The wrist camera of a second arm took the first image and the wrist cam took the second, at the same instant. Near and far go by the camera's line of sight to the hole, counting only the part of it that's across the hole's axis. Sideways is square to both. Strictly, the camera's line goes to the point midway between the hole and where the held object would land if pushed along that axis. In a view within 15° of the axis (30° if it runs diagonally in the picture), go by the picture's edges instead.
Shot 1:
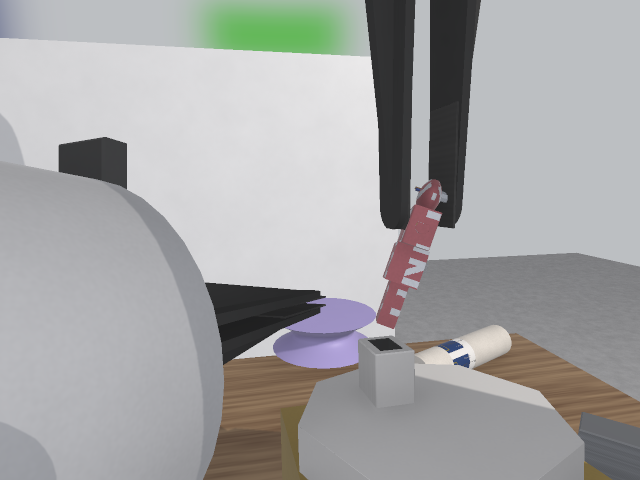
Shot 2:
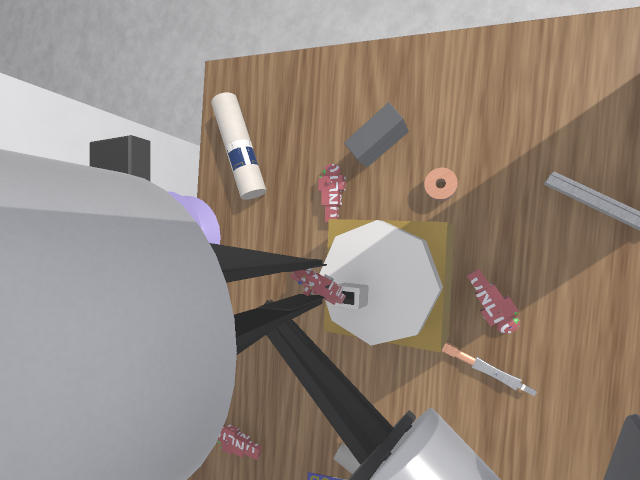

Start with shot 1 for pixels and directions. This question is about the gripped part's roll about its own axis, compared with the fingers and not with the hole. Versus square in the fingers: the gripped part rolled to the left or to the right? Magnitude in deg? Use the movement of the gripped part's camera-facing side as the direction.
23 degrees left
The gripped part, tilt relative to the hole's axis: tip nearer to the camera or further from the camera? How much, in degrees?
7 degrees nearer
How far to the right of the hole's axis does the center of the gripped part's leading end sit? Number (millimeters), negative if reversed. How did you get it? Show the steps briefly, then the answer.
Tip at (384, 323), hole at (384, 344)
Gap along the axis ≈ 6.0 mm
Pushed straight in, it lands at (384, 341)
Its miss has a component of 0.1 px to the left
Scale that way ≈ 3.05 px/mm
Offset = 0.1 / 3.05 = 0.0 mm
Answer: 0.0
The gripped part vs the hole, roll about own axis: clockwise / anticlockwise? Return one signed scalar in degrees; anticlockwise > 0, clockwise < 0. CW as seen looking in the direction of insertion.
-20
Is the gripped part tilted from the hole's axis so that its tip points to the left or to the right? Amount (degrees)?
20 degrees left
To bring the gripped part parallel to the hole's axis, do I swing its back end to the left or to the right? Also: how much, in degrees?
20 degrees left
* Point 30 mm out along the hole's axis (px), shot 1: (383, 253)
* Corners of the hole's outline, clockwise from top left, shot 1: (368, 340), (388, 338), (402, 348), (381, 350)
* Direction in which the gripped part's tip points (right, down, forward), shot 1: [-0.33, 0.94, 0.03]
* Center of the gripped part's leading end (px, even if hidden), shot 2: (336, 296)
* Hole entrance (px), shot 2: (345, 297)
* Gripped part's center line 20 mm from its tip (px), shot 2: (324, 288)
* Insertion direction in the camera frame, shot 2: [0.45, 0.00, 0.89]
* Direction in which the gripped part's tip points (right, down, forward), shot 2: [0.38, 0.36, 0.85]
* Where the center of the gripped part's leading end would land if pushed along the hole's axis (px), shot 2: (340, 295)
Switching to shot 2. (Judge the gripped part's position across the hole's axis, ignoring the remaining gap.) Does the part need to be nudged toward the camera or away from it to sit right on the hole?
Toward it
